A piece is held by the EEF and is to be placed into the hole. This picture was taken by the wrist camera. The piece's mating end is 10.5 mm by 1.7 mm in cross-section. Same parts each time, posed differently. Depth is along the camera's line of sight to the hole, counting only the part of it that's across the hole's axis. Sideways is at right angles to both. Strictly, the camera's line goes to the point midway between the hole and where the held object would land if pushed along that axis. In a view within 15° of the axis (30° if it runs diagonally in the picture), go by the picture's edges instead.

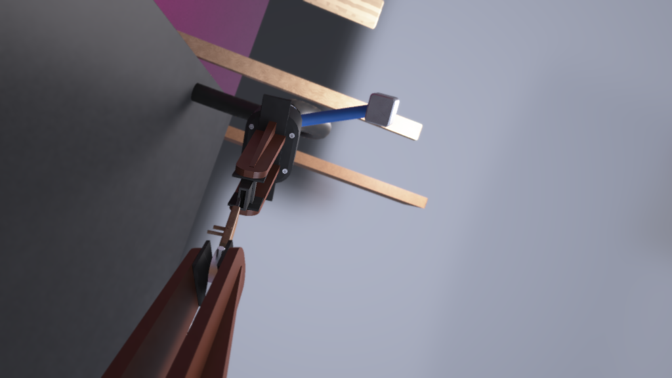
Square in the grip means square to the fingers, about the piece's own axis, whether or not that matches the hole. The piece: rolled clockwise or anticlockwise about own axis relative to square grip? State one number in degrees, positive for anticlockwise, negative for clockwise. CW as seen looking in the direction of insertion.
-16
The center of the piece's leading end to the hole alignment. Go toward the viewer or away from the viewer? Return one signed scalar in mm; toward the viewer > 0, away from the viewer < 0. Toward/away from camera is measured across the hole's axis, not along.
-4.7
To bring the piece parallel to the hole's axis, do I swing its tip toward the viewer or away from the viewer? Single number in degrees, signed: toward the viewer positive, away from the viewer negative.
-3
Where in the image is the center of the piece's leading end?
(238, 204)
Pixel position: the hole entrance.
(242, 199)

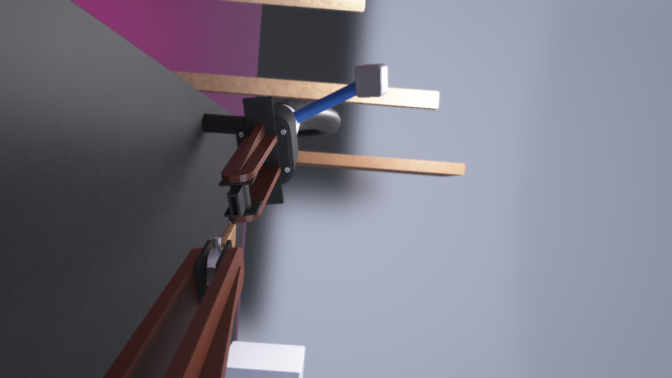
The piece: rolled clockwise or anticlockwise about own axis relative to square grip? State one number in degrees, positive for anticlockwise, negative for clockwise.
-6
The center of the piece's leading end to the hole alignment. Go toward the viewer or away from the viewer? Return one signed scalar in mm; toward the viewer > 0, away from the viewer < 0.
+9.1
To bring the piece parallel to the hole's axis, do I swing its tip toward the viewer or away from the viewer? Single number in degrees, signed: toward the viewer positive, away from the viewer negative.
+13
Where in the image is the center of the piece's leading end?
(234, 228)
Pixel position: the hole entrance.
(234, 206)

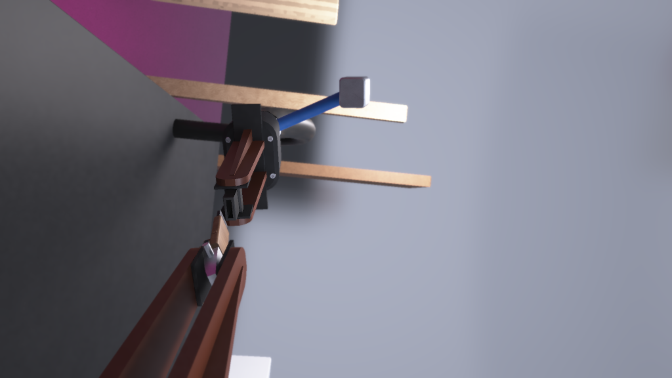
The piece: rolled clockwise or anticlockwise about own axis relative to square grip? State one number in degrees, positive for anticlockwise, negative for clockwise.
+17
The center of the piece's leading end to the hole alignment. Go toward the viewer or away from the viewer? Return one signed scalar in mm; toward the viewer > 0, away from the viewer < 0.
+1.7
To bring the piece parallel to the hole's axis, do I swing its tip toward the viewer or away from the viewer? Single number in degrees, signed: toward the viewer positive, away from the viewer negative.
+5
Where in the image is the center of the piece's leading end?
(222, 217)
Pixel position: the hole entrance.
(229, 209)

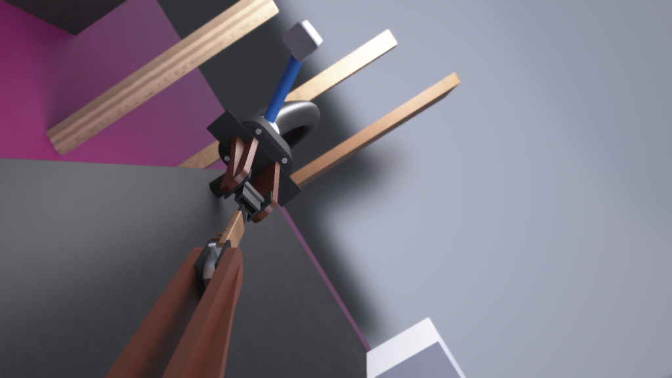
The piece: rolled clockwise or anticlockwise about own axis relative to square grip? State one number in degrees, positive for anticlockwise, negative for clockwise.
+3
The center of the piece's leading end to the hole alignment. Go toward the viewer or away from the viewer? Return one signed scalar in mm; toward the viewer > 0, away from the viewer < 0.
+0.6
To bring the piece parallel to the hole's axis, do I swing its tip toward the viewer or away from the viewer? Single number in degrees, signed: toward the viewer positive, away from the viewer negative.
-5
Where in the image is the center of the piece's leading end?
(243, 211)
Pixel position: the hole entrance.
(247, 205)

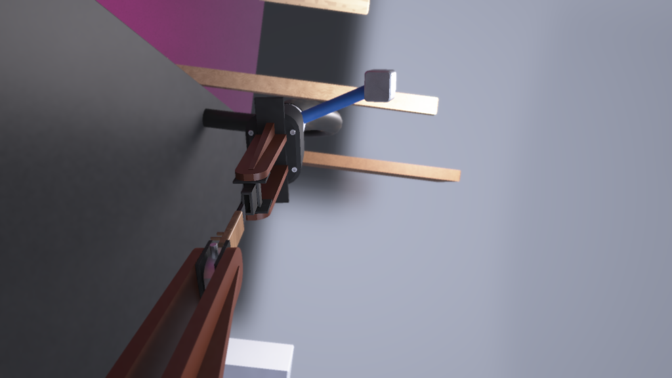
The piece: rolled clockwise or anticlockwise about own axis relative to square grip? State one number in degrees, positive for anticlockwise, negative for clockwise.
0
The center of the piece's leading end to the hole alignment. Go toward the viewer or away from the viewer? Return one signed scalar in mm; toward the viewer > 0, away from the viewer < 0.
0.0
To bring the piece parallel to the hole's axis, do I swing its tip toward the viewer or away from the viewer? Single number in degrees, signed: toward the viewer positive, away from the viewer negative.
0
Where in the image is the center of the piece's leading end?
(243, 211)
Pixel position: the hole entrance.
(247, 203)

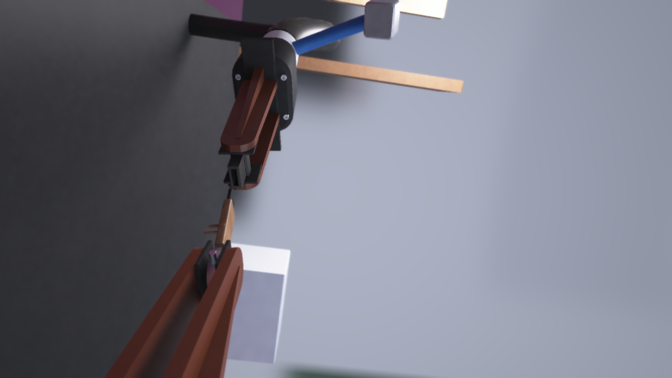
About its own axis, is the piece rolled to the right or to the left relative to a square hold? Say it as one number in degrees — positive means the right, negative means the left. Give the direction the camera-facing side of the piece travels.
0
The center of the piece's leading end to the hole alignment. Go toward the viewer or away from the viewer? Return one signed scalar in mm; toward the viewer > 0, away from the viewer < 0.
+5.5
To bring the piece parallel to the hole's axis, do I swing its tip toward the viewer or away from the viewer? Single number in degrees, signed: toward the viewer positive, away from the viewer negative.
+4
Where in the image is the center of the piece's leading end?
(231, 194)
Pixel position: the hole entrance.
(234, 177)

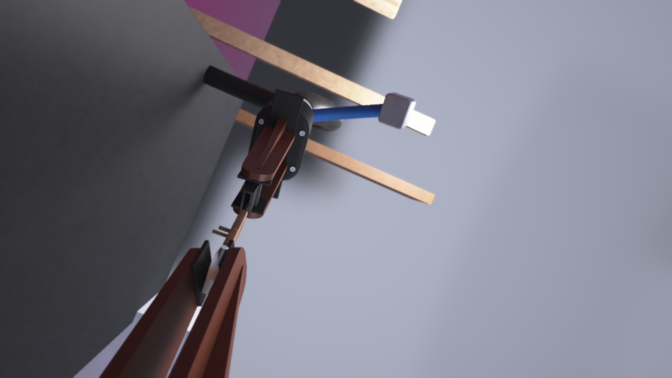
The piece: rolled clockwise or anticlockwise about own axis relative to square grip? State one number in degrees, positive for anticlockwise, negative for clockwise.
-23
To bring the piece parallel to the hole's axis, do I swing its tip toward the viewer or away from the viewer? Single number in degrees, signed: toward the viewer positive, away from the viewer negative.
+1
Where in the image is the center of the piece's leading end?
(246, 209)
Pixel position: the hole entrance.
(246, 202)

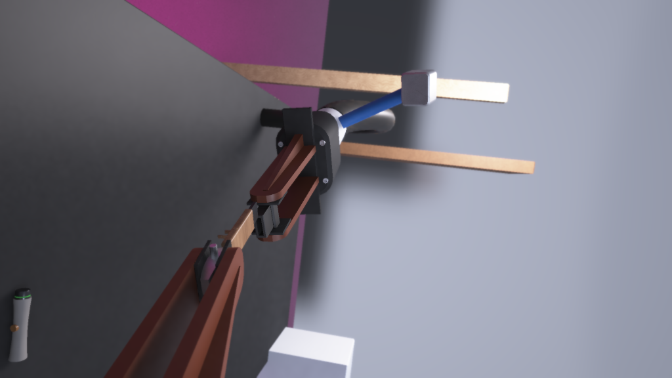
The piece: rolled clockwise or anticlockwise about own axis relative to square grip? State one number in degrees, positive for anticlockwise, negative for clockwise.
0
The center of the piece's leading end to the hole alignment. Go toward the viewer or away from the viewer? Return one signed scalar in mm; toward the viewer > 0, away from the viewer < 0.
-9.5
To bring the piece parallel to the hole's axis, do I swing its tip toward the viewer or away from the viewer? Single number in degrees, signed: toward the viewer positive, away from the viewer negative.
+1
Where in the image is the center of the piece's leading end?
(256, 208)
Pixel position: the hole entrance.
(259, 226)
